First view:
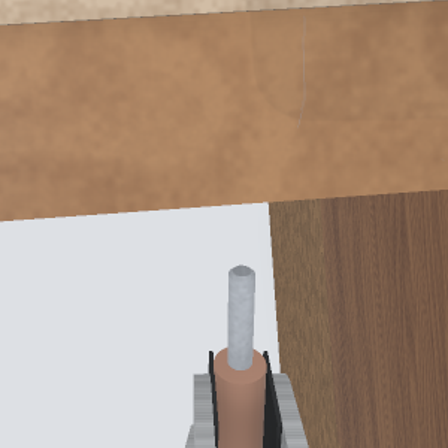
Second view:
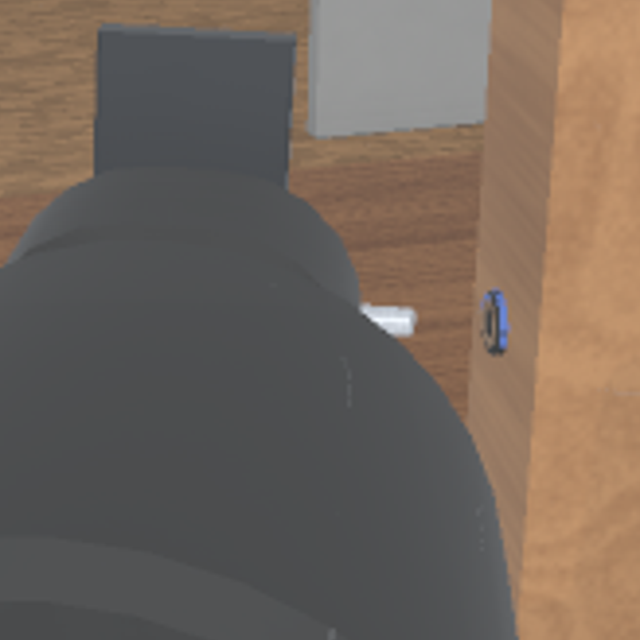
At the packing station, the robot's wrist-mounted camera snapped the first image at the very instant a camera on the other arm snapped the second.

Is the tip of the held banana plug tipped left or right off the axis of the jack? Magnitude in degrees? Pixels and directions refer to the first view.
3° right
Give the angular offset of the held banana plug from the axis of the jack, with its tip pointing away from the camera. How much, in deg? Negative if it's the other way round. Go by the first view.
-15
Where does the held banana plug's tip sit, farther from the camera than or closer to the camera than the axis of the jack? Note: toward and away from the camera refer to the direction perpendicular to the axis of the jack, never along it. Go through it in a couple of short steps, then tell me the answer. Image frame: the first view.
The first view: tip at (242, 270), jack at (251, 179)
The second view: tip at (414, 322), jack at (488, 323)
Let g be the gap along the axis, d the offset away from the first view's camera, and s the offset to the right in the first view
s ≈ -2.0 mm
In the first view it looks 13.4 mm out along the axis: 0.98 g - 0.22 d = 13.4
In the second view it looks 10.5 mm out along the axis: 0.97 g + 0.24 d + 0.06 s = 10.5
Solving: g = 12.4 mm, d = -5.8 mm
So: Closer
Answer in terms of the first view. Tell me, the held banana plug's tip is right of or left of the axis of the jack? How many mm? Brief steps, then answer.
Tip at (242, 270), jack at (251, 179)
Gap along the axis ≈ 12.4 mm
Pushed straight in, it lands at (238, 188)
Its miss has a component of 13.7 px left
Scale that way ≈ 6.77 px/mm
Offset = 13.7 / 6.77 = 2.0 mm
So: 2.0 mm left
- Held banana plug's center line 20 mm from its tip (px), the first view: (239, 373)
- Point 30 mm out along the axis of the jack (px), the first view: (258, 360)
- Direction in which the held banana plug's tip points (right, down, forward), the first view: [-0.02, -0.91, -0.41]
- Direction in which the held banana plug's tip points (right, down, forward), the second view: [0.99, 0.07, -0.16]
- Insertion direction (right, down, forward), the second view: [1.00, -0.04, 0.08]
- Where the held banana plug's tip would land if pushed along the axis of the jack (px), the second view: (499, 318)
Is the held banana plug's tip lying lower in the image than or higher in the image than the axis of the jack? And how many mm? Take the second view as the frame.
0.6 mm higher
